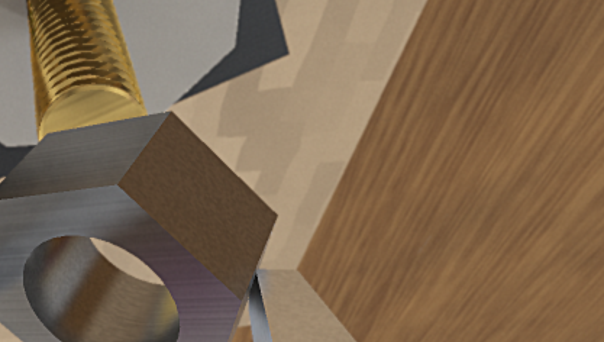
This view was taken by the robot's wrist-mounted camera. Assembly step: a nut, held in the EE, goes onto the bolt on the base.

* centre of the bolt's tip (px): [95, 137]
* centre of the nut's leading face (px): [149, 225]
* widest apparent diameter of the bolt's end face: 104 px
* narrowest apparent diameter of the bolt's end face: 90 px
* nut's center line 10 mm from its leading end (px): [121, 270]
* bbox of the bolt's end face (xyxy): [42, 89, 146, 181]
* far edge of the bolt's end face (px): [105, 179]
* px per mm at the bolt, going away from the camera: 5.0
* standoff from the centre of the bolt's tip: 31.6 mm
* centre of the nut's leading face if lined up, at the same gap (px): [117, 255]
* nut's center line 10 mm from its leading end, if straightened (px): [161, 274]
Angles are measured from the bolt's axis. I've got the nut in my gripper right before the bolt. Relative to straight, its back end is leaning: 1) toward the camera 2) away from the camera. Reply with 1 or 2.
1
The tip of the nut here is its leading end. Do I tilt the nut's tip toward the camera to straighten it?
Yes.
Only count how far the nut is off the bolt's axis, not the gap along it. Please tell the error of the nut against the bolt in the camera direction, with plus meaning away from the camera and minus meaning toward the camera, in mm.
-4.0 mm
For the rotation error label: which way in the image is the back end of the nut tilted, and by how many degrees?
Left, 29.5°
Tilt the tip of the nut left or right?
Left
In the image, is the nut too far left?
No
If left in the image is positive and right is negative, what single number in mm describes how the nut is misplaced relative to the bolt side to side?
-5.2 mm
